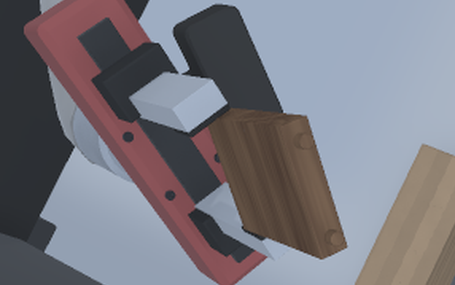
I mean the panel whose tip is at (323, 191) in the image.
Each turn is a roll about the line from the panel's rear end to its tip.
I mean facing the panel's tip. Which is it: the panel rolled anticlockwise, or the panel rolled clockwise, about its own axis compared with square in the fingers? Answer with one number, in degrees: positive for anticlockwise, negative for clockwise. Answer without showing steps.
-15.1
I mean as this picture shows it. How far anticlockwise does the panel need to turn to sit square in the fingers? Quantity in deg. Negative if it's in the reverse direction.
+15.1
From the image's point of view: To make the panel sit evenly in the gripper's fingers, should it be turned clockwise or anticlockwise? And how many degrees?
15.1° anticlockwise
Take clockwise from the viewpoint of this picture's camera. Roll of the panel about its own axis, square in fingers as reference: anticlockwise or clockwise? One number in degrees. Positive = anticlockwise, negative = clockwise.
-15.1
